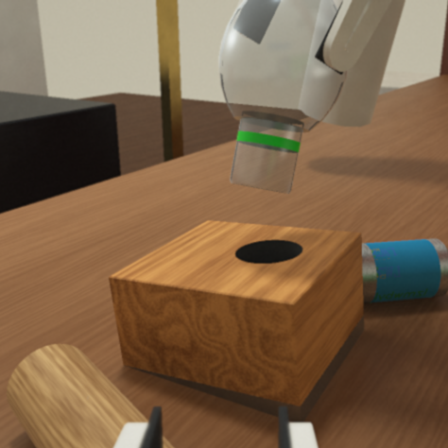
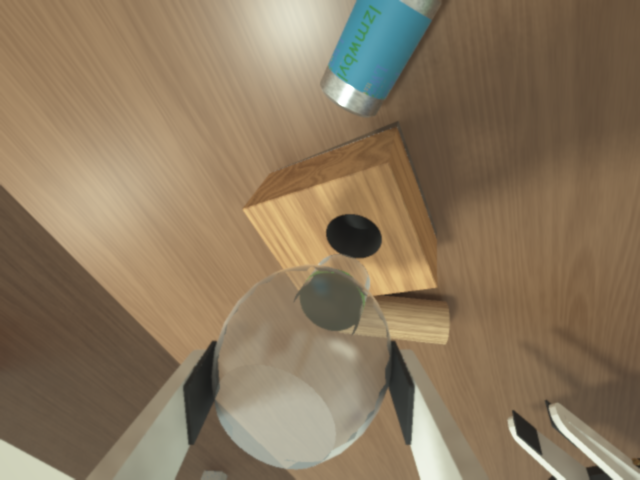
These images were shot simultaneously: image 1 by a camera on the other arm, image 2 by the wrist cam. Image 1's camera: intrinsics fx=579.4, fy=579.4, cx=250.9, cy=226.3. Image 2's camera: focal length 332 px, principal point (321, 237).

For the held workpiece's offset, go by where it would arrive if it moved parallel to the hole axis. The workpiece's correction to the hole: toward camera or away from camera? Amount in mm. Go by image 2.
Toward camera, 2.3 mm.
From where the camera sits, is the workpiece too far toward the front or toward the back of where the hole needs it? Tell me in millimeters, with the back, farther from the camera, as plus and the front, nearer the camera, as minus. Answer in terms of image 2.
+2.3 mm
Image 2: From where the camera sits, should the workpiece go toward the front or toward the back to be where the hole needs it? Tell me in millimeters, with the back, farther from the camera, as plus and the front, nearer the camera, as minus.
-2.3 mm
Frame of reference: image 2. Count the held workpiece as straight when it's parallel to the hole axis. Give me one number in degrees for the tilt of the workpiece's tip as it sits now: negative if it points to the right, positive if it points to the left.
-5°
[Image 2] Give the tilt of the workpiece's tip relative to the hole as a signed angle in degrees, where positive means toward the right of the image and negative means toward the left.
+5°
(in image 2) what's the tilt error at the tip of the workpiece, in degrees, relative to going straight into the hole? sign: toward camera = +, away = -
-20°
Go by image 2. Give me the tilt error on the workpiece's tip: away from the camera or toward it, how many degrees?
Away from the camera, 20°
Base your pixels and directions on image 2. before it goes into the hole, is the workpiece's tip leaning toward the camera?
no
